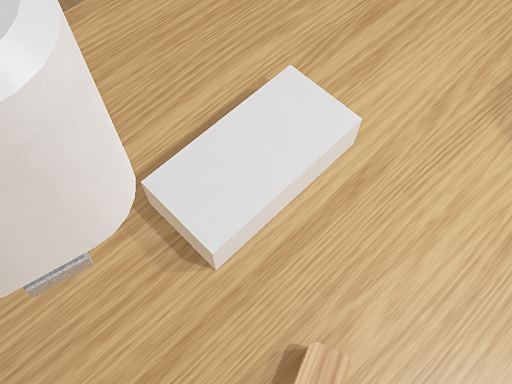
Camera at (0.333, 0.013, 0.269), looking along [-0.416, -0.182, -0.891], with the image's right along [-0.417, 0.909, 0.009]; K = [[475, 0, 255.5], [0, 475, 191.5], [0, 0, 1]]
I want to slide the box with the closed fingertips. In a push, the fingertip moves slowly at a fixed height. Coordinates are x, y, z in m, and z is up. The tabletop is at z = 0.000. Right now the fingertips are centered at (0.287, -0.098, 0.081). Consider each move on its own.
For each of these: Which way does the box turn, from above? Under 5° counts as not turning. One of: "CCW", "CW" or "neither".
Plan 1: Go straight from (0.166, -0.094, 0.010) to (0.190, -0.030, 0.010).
CW
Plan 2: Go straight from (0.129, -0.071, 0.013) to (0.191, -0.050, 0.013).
CW
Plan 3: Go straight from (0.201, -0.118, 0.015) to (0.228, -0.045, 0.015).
CCW
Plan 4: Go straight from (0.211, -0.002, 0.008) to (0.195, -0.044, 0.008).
neither
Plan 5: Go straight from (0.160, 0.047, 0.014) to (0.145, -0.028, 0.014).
CCW
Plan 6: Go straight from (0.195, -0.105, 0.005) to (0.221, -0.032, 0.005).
CCW
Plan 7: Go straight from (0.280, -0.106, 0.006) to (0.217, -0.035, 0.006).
CCW
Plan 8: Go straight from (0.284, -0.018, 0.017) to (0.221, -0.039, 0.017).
CW
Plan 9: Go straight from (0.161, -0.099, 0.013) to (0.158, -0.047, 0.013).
CW
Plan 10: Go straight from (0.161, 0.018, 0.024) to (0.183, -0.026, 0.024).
CCW
